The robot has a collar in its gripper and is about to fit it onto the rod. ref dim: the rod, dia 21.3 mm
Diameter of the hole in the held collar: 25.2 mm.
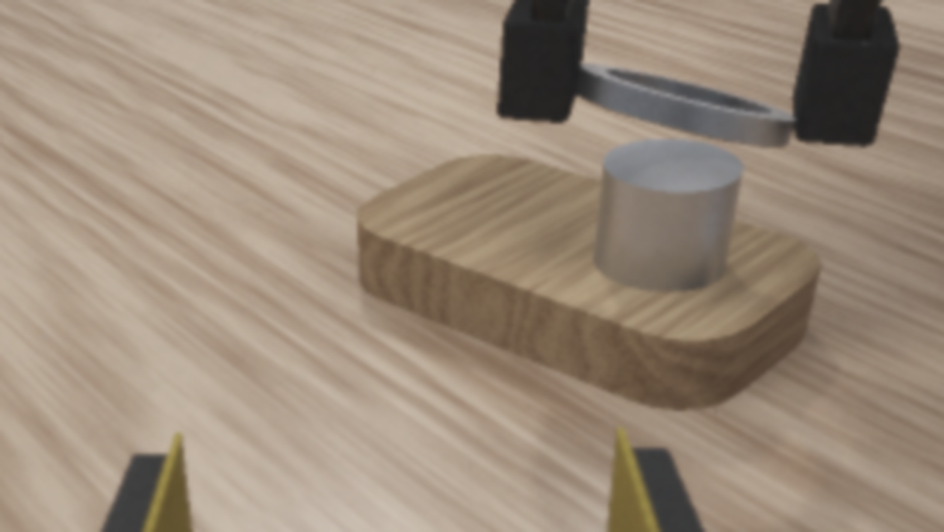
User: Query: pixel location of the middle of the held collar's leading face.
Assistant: x=679, y=118

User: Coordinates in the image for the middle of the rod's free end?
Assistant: x=672, y=164

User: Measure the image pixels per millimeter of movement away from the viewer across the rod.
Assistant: 2.5

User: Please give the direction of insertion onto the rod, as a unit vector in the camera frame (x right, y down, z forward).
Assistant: [0.04, 0.78, 0.63]

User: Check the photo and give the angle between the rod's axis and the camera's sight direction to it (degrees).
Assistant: 68°

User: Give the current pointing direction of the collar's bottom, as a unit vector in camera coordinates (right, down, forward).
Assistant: [-0.20, 0.86, 0.46]

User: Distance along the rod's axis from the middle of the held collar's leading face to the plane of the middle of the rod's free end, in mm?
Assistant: 7.9 mm

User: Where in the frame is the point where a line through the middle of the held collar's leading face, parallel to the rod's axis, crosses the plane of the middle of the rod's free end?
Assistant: x=672, y=169

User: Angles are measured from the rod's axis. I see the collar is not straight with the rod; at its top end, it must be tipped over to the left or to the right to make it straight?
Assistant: It must be tipped to the left.

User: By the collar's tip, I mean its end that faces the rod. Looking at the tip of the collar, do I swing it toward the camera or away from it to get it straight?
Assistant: Away

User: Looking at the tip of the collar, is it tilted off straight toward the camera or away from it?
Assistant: Toward
